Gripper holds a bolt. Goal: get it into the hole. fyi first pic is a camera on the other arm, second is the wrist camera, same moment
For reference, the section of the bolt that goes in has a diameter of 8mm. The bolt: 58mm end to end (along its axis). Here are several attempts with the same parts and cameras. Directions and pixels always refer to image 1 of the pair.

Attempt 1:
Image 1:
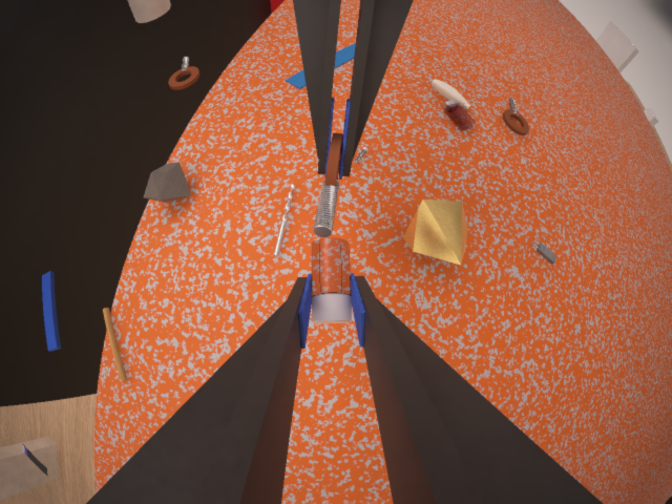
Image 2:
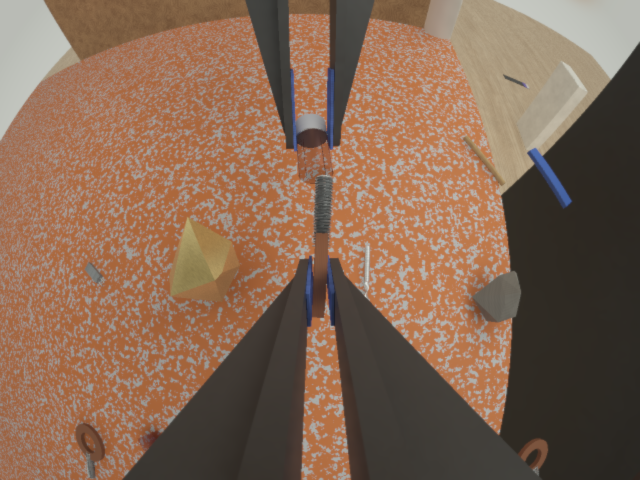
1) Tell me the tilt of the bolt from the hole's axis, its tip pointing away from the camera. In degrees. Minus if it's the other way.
-16.3
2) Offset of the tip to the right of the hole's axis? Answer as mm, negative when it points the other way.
-3
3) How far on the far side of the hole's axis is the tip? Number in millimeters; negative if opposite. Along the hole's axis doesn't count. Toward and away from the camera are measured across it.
-4

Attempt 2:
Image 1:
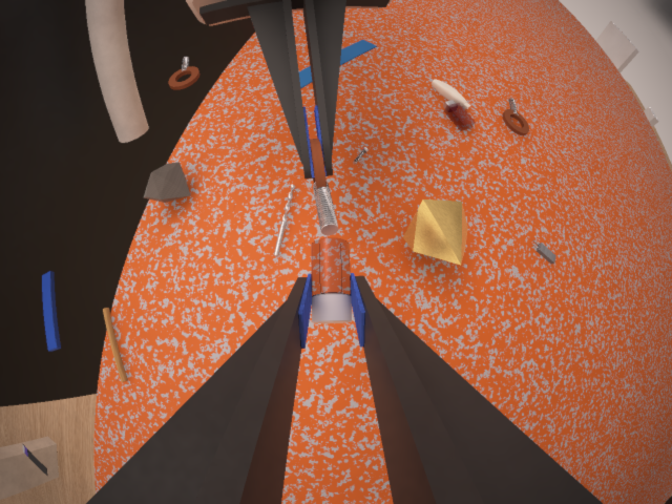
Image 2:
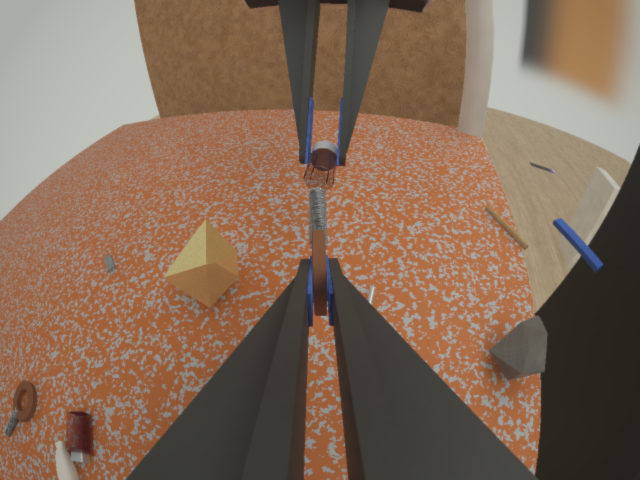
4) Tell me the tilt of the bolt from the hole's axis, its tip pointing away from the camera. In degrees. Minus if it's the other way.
-18.0
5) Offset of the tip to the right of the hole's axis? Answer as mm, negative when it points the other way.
0
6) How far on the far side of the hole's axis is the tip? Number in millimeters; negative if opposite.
3
